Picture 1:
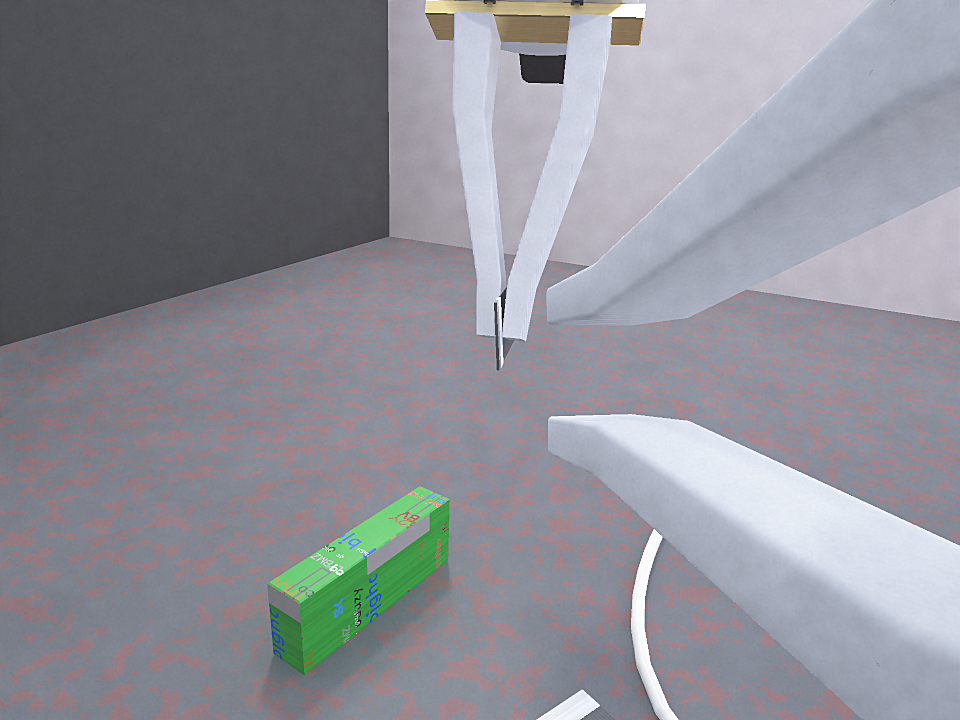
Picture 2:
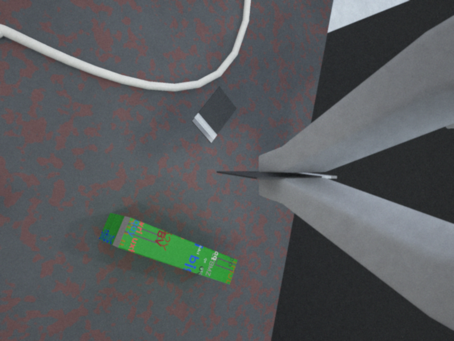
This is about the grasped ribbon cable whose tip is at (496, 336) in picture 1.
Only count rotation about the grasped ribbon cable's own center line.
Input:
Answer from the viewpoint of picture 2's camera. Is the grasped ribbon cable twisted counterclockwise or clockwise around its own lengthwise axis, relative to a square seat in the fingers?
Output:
Clockwise
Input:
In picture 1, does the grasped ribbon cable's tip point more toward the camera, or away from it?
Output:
Toward
